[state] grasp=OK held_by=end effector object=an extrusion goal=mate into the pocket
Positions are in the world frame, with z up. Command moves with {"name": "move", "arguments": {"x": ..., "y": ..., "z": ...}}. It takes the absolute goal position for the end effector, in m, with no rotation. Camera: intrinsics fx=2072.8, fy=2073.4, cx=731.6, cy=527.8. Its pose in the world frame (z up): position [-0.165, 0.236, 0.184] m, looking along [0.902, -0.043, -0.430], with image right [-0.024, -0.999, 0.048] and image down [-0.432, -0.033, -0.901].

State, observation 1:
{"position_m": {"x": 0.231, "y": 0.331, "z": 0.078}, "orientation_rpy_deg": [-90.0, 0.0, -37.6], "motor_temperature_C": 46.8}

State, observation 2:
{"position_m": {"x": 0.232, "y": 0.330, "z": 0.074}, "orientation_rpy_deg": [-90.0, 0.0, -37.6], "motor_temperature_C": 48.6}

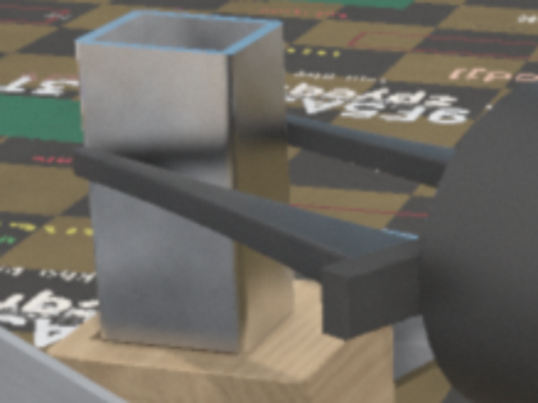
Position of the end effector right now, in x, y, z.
{"x": 0.232, "y": 0.330, "z": 0.074}
